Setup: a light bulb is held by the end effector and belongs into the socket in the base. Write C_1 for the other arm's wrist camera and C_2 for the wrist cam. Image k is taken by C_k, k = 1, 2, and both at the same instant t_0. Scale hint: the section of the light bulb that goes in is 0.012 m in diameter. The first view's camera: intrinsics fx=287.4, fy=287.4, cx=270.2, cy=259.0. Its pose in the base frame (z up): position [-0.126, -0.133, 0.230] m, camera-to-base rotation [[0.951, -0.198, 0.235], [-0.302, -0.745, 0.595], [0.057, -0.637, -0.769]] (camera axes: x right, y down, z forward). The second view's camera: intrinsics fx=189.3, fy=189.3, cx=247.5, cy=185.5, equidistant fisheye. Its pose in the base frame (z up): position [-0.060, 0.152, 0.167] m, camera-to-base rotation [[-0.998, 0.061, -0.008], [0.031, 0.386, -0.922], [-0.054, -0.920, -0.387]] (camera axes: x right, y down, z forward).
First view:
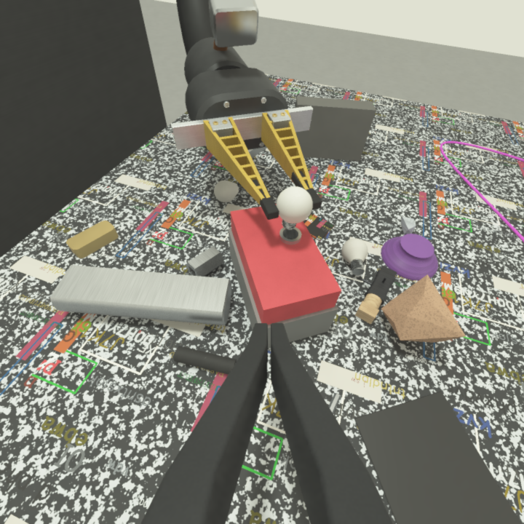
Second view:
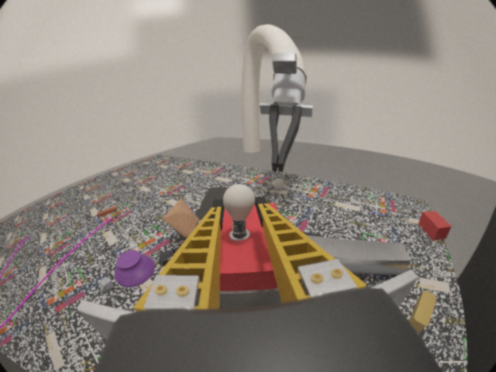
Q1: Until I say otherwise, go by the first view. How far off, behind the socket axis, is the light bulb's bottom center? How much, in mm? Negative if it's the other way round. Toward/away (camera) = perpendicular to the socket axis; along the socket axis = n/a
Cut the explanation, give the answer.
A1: 5

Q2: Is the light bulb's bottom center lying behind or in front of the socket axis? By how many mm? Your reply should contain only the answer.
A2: Behind, 5 mm

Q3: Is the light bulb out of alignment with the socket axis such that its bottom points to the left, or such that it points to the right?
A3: Left

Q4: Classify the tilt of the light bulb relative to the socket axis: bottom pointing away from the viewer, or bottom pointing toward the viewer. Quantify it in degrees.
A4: Away, 17.1 degrees

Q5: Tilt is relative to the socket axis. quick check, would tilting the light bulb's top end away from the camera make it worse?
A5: no

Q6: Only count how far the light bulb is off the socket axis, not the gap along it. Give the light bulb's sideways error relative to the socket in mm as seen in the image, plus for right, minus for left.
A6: -3 mm

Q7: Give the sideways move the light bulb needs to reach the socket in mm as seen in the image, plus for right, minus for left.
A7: +3 mm
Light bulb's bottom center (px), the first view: (288, 223)
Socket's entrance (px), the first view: (290, 233)
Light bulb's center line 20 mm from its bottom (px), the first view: (292, 210)
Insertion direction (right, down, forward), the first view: [-0.06, 0.64, 0.77]
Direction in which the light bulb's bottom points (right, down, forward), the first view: [-0.08, 0.37, 0.92]
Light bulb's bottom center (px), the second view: (239, 232)
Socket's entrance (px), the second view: (239, 234)
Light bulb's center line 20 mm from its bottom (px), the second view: (239, 209)
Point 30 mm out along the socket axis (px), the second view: (236, 204)
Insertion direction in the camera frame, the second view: [0.05, 0.92, 0.39]
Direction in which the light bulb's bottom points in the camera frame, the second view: [0.00, 1.00, 0.10]
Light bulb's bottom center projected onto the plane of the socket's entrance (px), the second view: (239, 237)
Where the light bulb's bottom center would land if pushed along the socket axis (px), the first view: (288, 229)
